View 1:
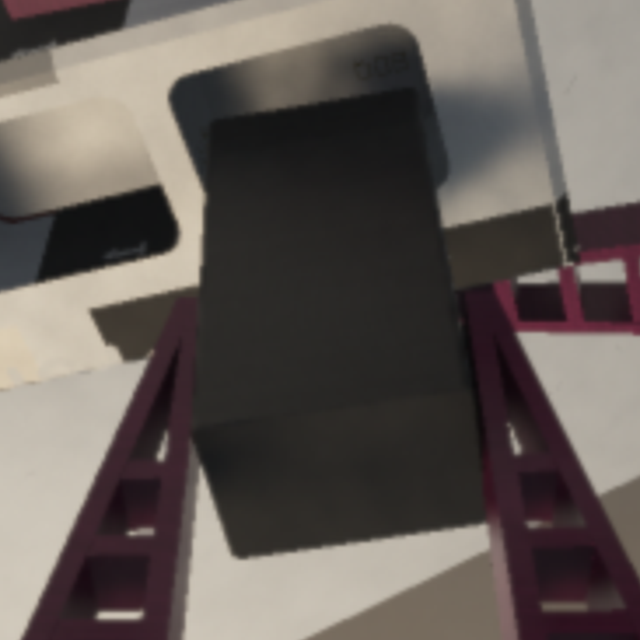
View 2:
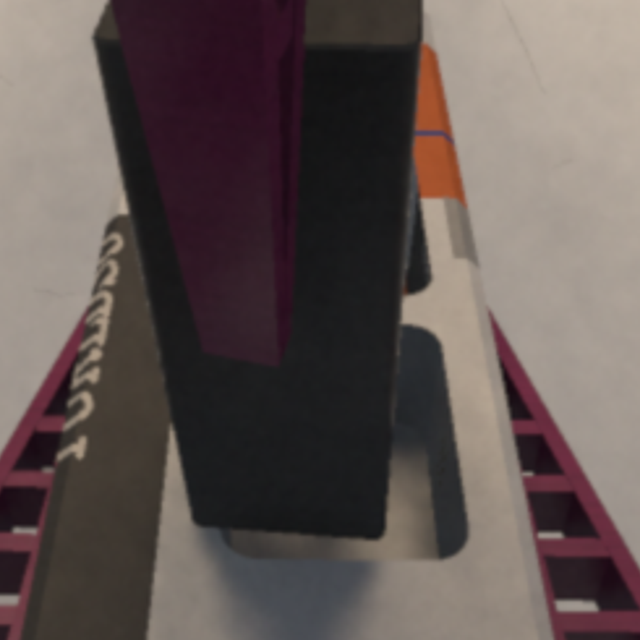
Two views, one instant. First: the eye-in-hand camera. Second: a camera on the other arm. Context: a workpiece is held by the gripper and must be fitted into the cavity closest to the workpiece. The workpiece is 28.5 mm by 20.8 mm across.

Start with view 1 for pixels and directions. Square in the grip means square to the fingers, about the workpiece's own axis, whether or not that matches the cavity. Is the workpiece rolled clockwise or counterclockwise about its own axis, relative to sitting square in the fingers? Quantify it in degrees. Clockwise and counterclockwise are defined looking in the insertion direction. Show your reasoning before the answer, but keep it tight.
Across its tip, its midline runs from (223, 183) to (426, 150)
Square in the fingers, that would run from (221, 170) to (427, 163)
So it's rolled about 9° counterclockwise
Answer: 9 degrees counterclockwise
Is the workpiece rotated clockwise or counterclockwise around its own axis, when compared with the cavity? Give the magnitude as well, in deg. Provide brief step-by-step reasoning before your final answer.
Across its tip, its midline runs from (223, 183) to (426, 150)
Matched to the cavity, that would run from (226, 192) to (424, 141)
So it's rolled about 6° clockwise
Answer: 6 degrees clockwise
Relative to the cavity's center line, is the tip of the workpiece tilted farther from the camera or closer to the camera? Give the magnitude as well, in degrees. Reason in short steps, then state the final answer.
Tip at (324, 167)
50 mm back along its center line: (342, 422)
If it were straight, that would be at (325, 411)
The difference has a component of 10.5 px farther from the camera
At about 6.84 px/mm, that's 10.5 / 6.84 = 1.5 mm
Its rear end leans asin(1.5 / 50) = 2° that way, so its tip points closer to the camera
Answer: 2 degrees closer
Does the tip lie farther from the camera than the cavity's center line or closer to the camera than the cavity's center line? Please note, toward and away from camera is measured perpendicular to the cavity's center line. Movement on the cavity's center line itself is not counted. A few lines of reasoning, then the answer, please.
View 1: tip at (324, 167), cavity at (311, 135)
View 2: tip at (299, 427), cavity at (339, 429)
Let g be the gap along the axis, d the offset away from view 1's camera, and s the offset to the right in view 1
s ≈ 1.7 mm
In view 1 it looks 4.3 mm out along the axis: 0.5 g + 0.86 d - 0.01 s = 4.3
In view 2 it looks -4.7 mm across the axis (right is positive): -0.98 d - 0.19 s = -4.7
Solving: g = 1.0 mm, d = 4.5 mm
Answer: farther
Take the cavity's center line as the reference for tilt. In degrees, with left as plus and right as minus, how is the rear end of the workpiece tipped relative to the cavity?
-2°
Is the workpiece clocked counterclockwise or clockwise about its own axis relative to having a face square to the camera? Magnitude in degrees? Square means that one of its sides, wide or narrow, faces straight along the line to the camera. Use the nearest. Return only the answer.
6 degrees counterclockwise
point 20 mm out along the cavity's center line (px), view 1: (311, 217)
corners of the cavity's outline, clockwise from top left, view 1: (159, 81), (412, 16), (455, 186), (222, 241)
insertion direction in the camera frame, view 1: [-0.01, -0.62, 0.79]
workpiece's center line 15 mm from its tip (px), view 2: (295, 341)
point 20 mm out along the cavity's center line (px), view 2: (348, 307)
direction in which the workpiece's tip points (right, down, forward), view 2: [0.05, 0.68, 0.74]
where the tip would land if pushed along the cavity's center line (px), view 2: (299, 432)
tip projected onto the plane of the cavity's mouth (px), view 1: (324, 163)
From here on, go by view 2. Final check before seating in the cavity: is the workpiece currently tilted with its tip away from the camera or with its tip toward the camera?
It is tilted with its tip 2° away from the camera.
